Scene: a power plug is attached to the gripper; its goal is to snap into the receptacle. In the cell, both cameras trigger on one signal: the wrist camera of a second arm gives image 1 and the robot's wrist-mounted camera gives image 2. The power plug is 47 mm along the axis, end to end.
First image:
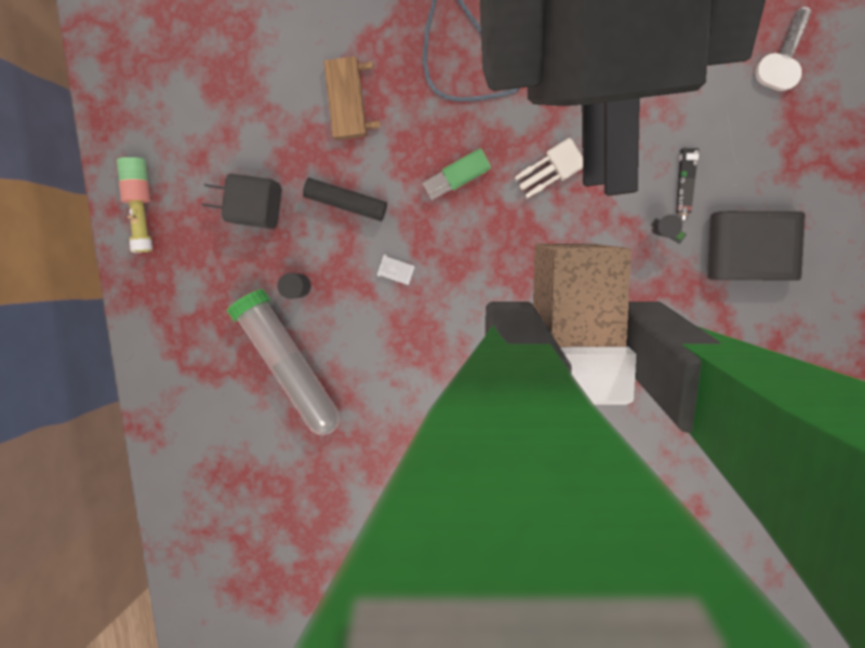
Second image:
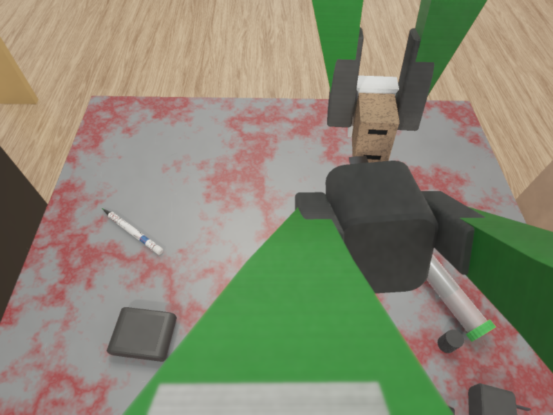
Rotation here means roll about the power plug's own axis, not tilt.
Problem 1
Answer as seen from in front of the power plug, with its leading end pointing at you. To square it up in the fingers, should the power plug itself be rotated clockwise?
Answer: No
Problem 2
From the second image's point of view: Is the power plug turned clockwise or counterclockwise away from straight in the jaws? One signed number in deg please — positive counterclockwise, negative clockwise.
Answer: 5
